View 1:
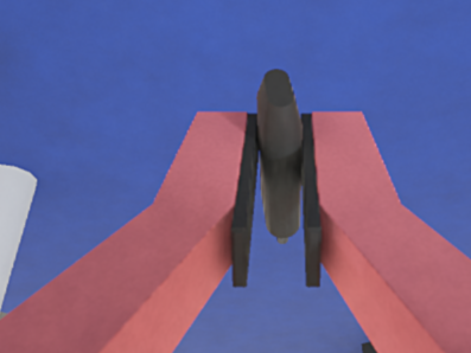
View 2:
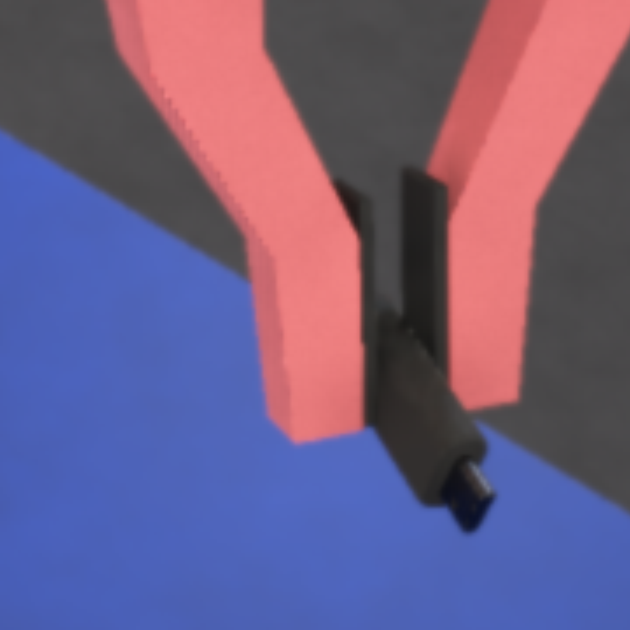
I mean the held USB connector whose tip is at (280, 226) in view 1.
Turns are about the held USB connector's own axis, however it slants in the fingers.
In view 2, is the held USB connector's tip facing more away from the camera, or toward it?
toward
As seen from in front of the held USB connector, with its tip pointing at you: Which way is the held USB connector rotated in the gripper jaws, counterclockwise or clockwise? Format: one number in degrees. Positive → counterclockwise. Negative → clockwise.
-10
